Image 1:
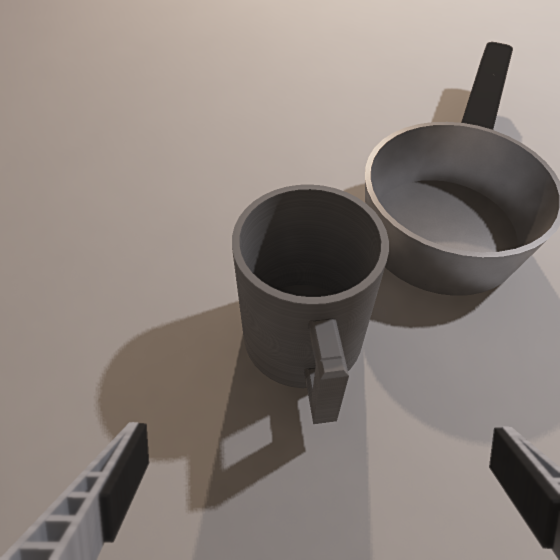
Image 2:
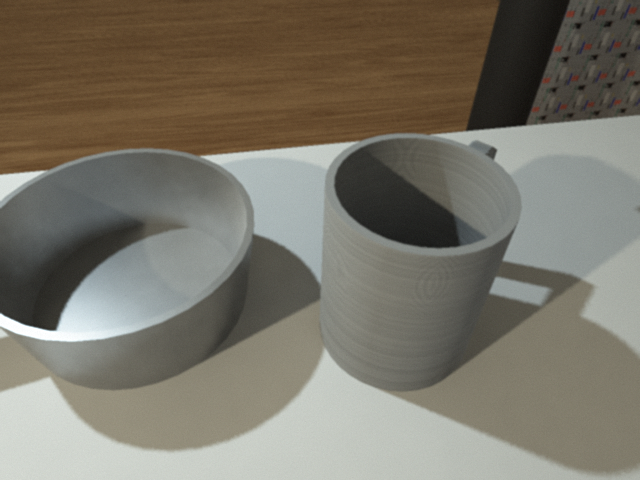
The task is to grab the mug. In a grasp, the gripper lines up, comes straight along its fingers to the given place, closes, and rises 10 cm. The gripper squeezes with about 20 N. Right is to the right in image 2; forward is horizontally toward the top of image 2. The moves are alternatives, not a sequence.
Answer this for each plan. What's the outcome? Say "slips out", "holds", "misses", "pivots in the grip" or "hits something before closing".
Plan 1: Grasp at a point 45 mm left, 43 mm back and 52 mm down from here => holds
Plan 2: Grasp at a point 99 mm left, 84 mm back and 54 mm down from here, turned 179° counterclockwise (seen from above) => slips out
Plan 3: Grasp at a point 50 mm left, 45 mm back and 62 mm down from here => holds
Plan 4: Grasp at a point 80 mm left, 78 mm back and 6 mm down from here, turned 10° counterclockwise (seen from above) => misses
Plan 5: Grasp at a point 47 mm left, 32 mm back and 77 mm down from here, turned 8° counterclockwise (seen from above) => holds
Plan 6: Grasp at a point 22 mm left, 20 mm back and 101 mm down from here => misses
